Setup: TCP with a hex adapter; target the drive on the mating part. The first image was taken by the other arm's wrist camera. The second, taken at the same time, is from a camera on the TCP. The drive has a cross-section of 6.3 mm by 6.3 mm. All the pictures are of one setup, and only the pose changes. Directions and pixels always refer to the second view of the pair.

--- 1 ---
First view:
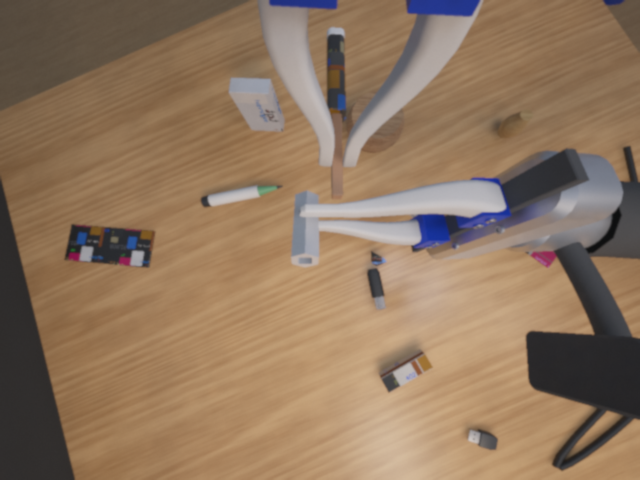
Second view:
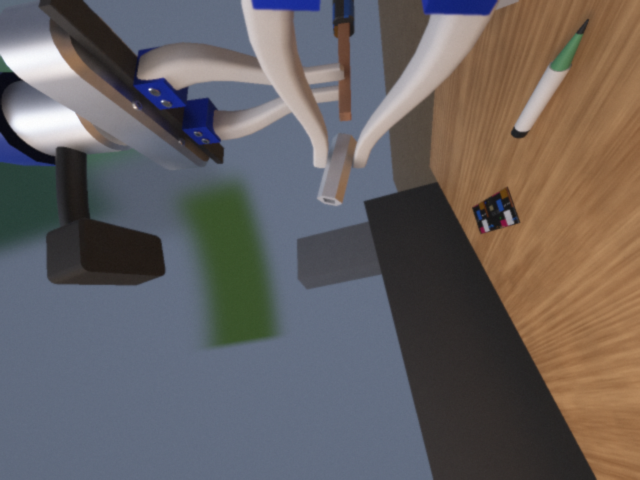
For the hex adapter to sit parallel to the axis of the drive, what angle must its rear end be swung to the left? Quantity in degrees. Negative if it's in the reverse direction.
-14

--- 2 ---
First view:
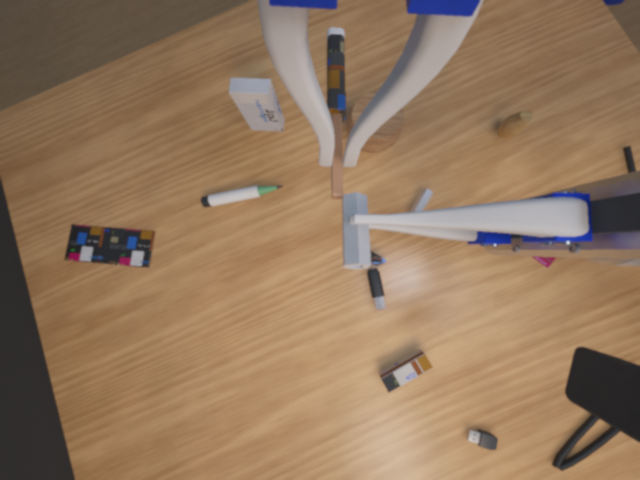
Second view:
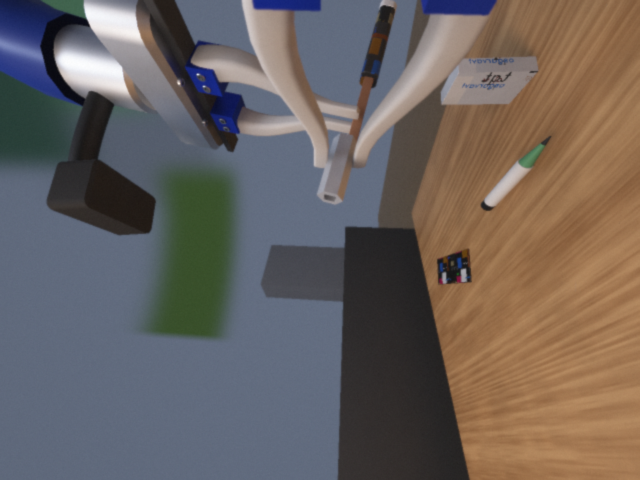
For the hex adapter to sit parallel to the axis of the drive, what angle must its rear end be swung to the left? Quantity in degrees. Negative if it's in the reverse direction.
0

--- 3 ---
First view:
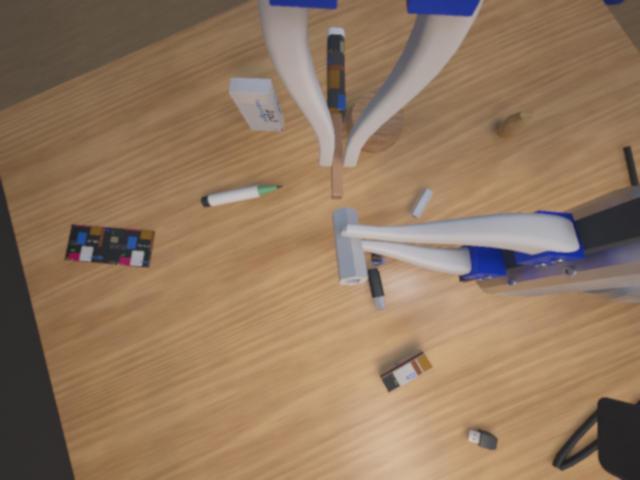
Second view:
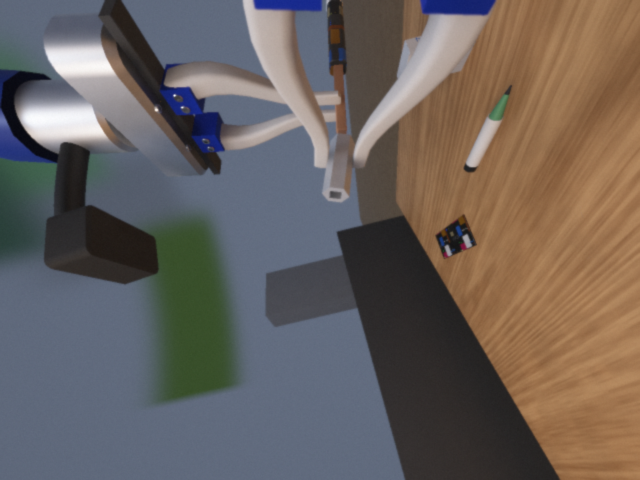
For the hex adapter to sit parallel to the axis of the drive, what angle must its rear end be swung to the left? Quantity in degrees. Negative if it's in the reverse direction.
-8
